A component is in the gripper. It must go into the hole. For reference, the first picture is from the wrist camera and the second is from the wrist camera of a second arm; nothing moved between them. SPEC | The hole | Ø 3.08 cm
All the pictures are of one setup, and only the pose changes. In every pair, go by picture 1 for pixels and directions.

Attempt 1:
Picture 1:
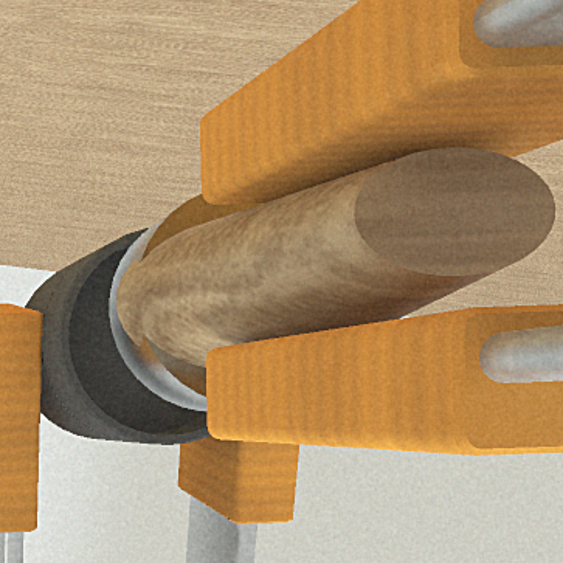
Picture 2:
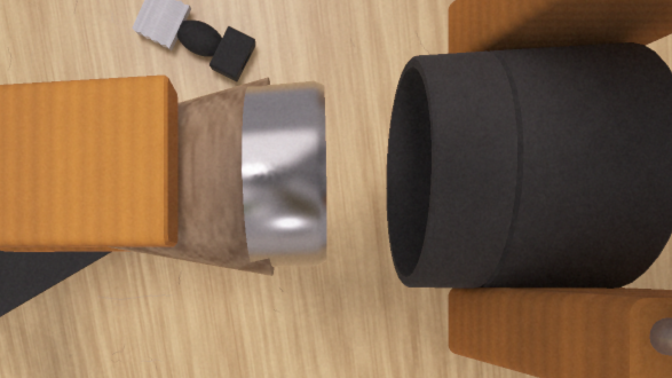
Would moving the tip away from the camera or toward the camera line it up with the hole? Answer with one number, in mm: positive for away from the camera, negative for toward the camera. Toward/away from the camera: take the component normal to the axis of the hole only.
-1

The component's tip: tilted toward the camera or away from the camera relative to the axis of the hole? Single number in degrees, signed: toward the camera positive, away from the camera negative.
0
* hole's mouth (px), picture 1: [168, 335]
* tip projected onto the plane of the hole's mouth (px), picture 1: [172, 320]

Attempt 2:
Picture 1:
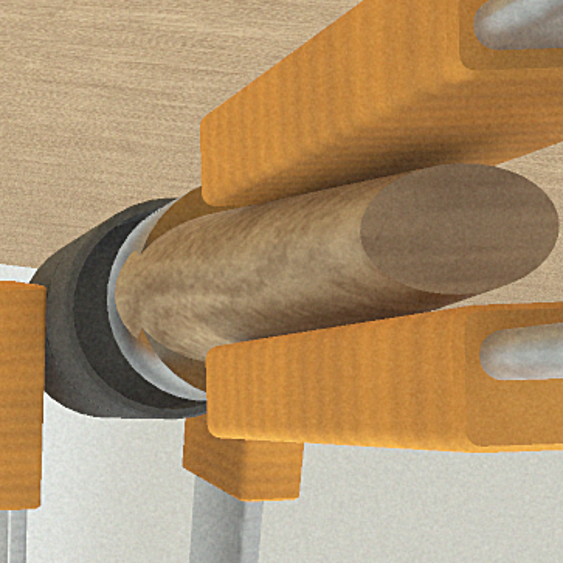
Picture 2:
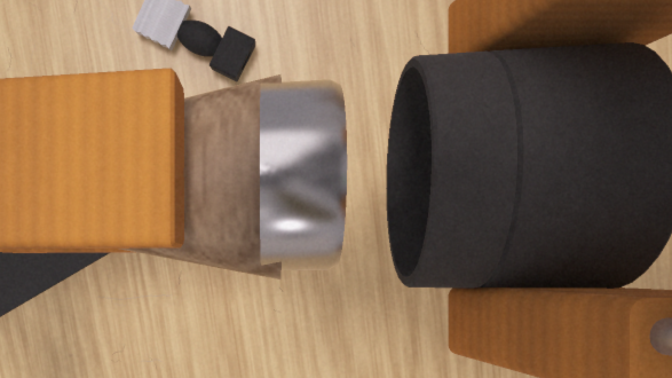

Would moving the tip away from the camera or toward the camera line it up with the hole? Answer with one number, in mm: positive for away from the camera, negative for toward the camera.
0

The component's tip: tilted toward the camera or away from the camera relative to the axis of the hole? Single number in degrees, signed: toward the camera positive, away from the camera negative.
0
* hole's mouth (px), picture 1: [173, 308]
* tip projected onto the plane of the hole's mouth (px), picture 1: [173, 308]

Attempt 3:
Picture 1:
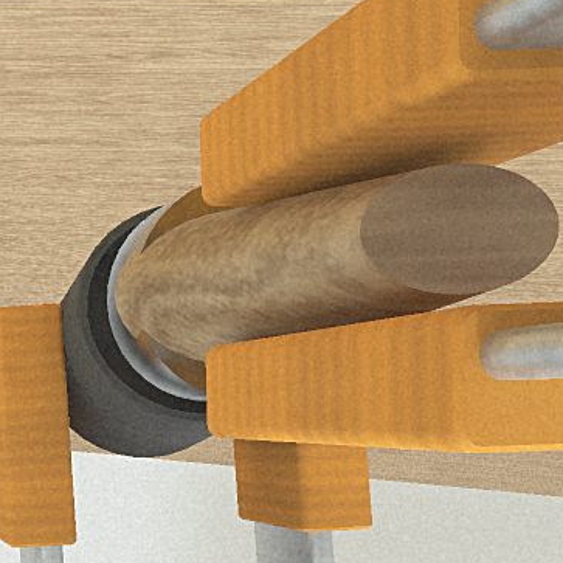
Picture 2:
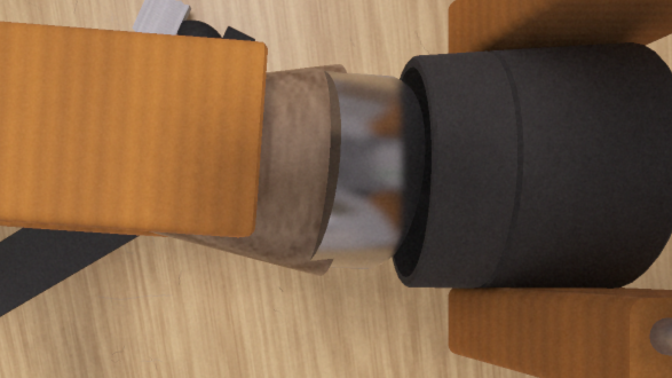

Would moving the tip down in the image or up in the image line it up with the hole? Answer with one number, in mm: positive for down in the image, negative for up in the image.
0

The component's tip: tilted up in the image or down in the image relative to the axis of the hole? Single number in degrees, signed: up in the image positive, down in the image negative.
+13
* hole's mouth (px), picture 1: [196, 309]
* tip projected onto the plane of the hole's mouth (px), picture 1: [196, 308]
